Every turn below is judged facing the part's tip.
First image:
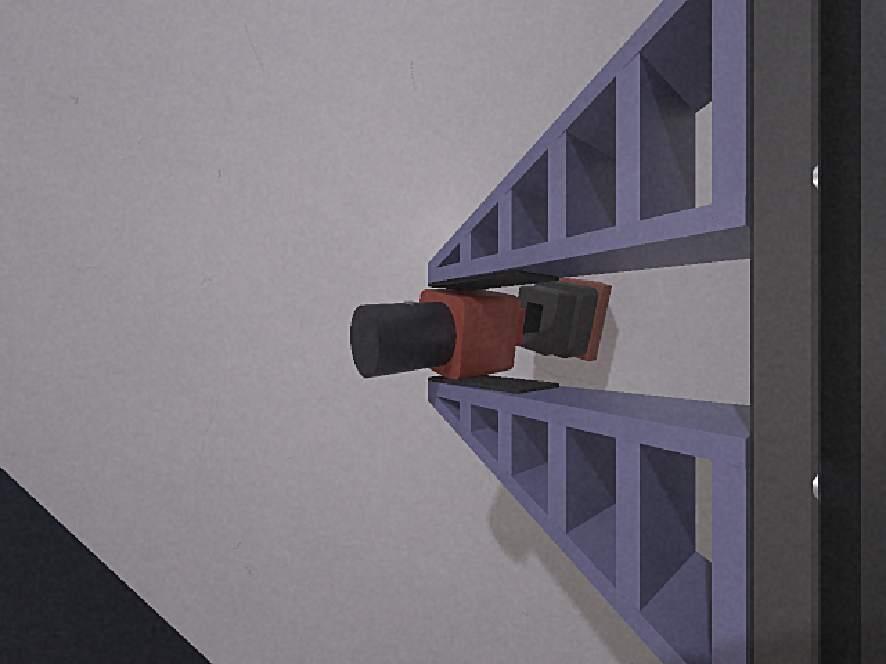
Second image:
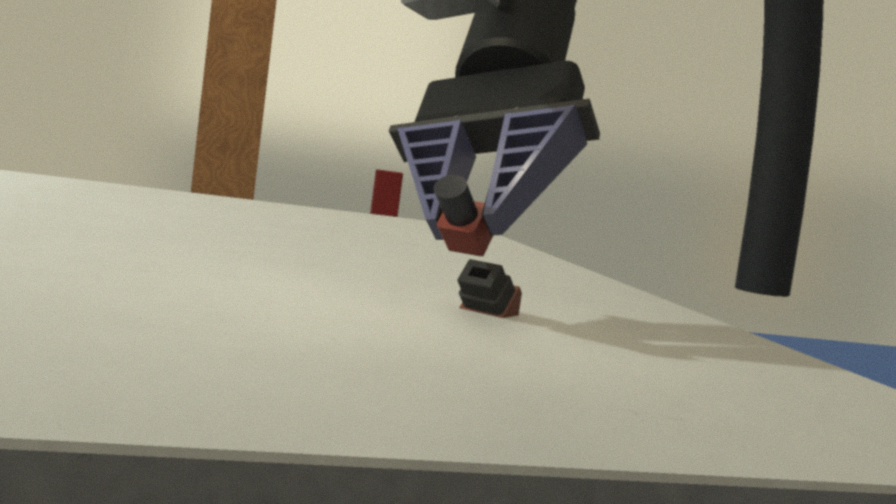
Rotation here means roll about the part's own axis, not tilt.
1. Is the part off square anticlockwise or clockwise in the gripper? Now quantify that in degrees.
12.7° anticlockwise
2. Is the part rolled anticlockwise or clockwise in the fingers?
anticlockwise
